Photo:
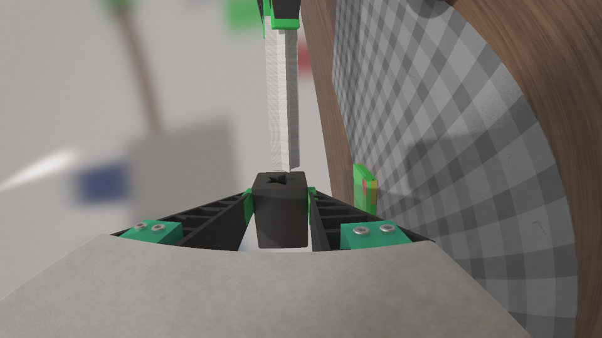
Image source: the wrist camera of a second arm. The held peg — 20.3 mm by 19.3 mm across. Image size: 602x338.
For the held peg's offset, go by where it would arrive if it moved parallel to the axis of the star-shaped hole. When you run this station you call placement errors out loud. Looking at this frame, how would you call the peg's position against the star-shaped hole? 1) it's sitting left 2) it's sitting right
2
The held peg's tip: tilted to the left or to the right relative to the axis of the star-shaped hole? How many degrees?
1° right
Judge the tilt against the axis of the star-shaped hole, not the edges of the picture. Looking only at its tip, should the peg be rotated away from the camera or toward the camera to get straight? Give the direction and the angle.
Toward the camera, 8°
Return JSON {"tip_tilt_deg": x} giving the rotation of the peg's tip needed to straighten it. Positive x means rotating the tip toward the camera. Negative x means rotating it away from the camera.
{"tip_tilt_deg": 8}
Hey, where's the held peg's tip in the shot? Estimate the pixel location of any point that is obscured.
(285, 167)
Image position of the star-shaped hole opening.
(280, 179)
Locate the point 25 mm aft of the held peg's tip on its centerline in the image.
(283, 133)
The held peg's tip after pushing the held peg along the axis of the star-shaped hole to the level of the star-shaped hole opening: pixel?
(285, 178)
